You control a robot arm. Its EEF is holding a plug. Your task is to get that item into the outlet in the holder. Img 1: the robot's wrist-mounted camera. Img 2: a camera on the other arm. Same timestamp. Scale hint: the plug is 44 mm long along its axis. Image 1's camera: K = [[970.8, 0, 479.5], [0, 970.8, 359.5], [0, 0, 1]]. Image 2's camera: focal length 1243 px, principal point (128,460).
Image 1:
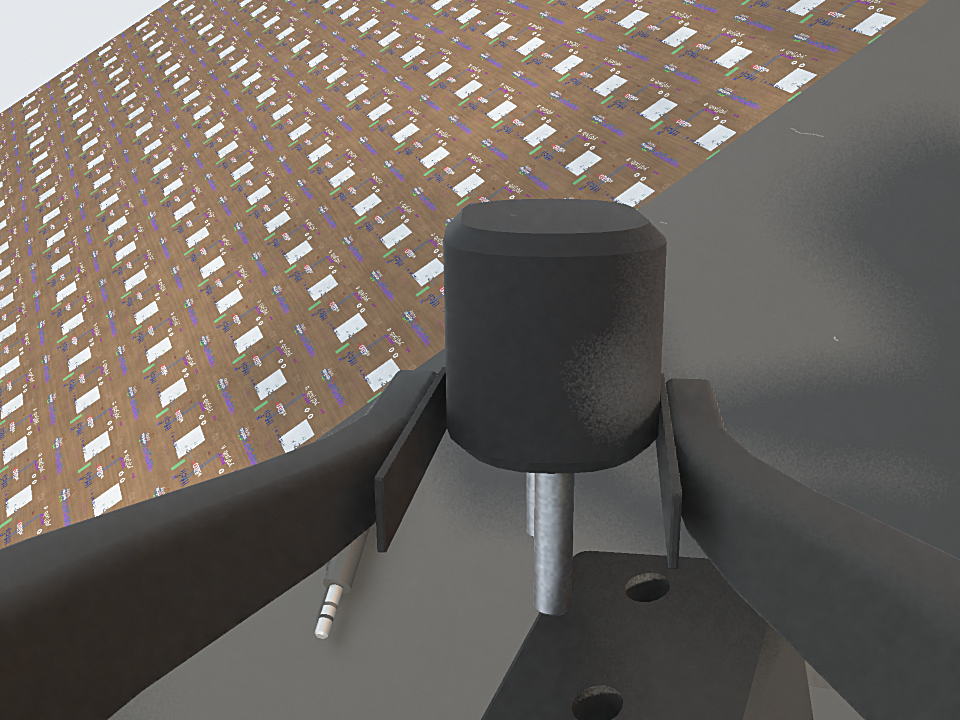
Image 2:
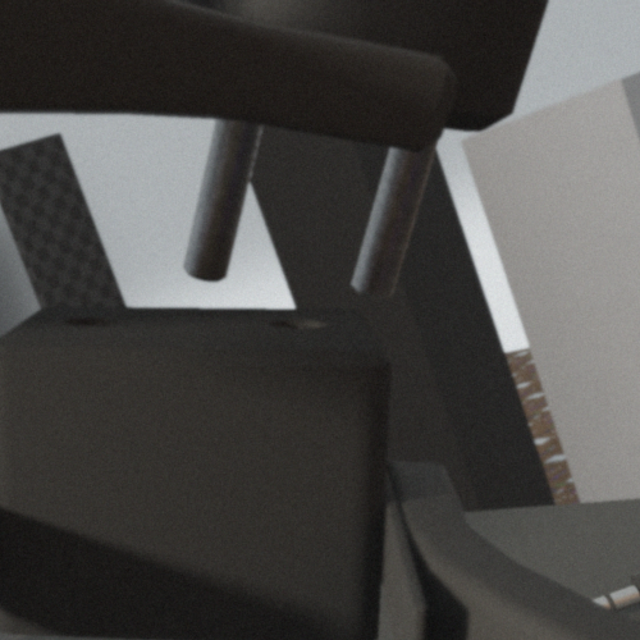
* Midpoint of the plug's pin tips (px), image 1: (547,568)
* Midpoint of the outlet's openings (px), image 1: (623,641)
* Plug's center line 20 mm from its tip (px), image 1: (548,416)
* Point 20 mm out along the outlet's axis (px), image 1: (587,492)
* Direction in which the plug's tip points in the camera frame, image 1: [0.01, 0.96, 0.28]
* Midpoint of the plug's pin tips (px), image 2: (289,284)
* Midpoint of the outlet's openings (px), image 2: (193,323)
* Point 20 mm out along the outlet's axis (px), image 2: (195,96)
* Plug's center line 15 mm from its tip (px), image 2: (328,135)
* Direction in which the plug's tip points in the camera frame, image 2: [-0.19, 0.89, 0.41]
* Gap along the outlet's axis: 2.2 mm
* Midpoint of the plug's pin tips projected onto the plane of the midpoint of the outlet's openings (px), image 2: (289,307)
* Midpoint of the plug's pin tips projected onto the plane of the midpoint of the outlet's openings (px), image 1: (551,582)
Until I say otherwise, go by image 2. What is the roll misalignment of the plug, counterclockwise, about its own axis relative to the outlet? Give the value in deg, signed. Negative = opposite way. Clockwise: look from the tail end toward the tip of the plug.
26
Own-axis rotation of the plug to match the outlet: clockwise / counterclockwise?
Clockwise
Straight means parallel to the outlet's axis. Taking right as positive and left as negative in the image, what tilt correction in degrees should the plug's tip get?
12°
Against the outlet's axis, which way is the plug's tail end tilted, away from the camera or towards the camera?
Towards
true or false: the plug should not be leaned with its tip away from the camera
true
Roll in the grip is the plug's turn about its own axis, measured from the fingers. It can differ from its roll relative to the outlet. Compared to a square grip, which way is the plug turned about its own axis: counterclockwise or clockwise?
Counterclockwise
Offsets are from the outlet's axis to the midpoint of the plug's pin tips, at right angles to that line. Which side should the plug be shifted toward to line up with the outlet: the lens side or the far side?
the lens side
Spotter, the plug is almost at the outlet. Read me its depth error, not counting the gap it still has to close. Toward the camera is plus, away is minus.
-12.2 mm
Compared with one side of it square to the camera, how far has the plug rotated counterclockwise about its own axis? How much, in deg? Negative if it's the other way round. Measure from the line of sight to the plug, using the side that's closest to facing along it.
29
